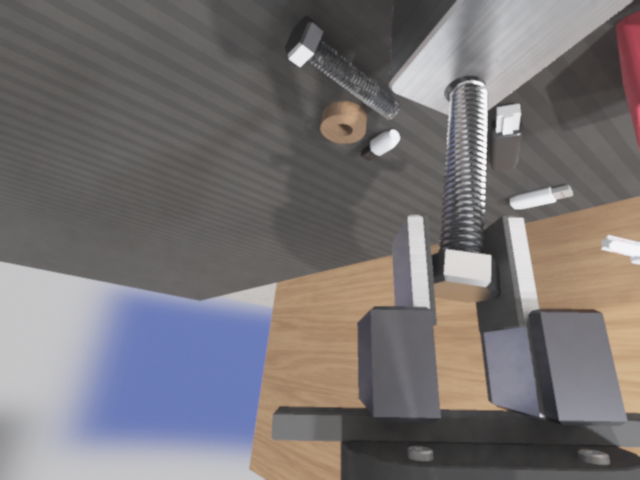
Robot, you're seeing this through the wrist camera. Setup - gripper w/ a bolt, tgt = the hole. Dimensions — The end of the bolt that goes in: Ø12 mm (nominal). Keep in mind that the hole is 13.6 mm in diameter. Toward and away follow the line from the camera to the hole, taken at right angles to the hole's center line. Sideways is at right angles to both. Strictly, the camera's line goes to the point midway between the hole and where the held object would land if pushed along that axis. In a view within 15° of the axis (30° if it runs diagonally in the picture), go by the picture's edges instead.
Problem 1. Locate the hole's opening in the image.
(464, 90)
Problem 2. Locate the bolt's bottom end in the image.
(469, 93)
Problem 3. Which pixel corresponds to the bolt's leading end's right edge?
(487, 90)
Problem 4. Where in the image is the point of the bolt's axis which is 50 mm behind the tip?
(461, 224)
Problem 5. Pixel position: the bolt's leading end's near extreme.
(468, 80)
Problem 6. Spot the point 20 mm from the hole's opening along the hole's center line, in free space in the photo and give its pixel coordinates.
(466, 138)
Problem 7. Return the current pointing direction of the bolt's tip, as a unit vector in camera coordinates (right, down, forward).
[0.20, -0.91, 0.37]
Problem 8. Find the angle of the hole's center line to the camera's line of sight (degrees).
48°
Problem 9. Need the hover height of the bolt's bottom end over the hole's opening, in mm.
2.6 mm
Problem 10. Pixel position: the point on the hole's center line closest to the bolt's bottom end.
(464, 96)
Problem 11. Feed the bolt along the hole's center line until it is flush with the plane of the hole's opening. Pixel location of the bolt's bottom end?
(468, 87)
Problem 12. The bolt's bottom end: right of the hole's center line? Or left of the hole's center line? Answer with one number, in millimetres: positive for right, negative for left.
1.4
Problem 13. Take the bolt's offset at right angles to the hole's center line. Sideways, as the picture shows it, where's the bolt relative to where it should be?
Too far right
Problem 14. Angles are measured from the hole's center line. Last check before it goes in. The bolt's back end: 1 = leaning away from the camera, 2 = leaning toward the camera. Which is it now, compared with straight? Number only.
2
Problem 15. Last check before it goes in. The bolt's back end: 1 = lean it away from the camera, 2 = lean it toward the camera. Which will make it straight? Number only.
1
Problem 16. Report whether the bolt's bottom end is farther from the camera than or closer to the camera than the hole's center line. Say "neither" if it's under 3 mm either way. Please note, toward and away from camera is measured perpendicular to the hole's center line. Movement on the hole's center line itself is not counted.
neither
